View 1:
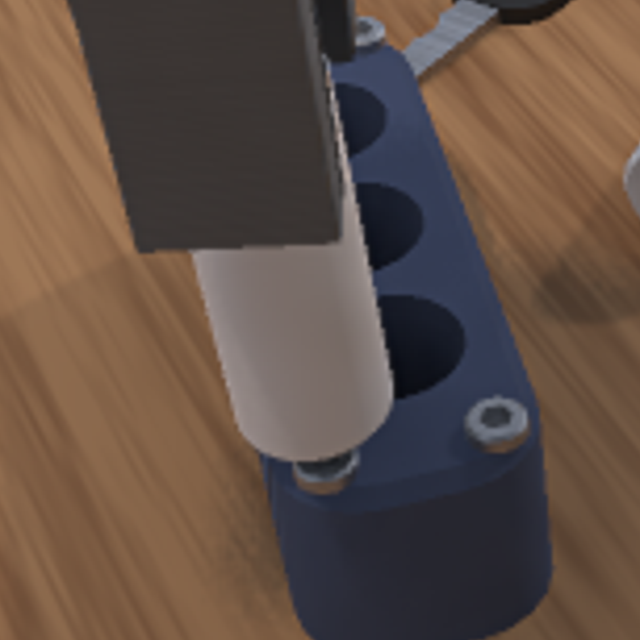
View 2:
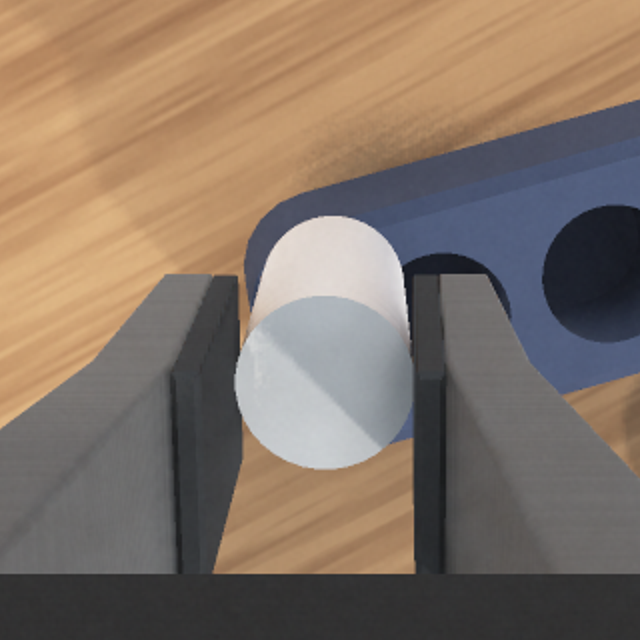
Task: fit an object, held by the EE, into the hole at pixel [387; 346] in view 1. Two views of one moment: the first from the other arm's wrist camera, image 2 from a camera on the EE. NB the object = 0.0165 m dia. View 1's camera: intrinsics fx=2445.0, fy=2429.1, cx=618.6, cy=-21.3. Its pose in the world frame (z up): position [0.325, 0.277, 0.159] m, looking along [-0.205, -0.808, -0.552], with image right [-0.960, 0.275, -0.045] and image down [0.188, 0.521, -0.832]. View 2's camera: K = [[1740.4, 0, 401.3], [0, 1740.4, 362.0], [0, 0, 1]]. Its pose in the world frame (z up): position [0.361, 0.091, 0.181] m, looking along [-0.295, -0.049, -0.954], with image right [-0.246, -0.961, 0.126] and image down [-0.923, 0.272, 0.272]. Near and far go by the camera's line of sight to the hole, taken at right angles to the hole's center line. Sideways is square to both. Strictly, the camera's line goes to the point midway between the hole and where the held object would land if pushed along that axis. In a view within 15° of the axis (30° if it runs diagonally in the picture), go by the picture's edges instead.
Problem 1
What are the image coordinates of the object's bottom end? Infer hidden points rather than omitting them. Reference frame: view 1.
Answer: (315, 405)
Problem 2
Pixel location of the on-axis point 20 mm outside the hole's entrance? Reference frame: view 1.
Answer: (368, 205)
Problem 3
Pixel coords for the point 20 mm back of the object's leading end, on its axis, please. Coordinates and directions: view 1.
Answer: (284, 273)
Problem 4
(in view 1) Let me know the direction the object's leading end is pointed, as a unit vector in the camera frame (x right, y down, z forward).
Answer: [0.07, 0.77, 0.64]
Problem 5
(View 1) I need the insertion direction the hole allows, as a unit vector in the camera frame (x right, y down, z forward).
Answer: [0.05, 0.83, 0.55]
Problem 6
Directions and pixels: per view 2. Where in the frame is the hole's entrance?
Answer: (441, 322)
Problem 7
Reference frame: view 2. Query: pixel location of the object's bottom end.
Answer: (333, 284)
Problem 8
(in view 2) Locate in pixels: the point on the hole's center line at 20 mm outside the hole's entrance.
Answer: (468, 367)
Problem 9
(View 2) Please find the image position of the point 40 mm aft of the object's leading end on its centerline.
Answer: (326, 367)
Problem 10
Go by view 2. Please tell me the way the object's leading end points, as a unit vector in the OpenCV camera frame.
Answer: [-0.02, -0.24, 0.97]
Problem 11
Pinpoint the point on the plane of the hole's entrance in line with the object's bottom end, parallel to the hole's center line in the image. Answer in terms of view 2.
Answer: (329, 275)
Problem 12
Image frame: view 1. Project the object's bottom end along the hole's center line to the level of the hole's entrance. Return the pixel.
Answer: (320, 436)
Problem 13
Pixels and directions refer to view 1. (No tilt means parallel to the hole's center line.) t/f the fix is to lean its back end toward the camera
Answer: false
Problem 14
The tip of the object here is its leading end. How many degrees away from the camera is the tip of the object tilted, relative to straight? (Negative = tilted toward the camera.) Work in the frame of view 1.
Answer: 6°
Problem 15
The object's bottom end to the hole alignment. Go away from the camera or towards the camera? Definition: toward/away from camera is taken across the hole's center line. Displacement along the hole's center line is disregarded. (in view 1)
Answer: away
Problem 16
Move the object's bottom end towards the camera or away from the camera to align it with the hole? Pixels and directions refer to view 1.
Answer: away
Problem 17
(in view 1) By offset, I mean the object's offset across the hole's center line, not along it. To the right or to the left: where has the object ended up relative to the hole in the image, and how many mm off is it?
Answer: To the left, 8.3 mm
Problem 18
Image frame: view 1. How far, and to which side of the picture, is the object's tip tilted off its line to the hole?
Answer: 3° to the right
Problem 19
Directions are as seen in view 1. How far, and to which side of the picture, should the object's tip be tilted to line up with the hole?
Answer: 3° to the left
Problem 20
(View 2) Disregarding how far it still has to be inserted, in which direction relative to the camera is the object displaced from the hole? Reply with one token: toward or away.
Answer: toward
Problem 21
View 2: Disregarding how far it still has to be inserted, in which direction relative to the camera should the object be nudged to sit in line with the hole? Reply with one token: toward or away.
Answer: away
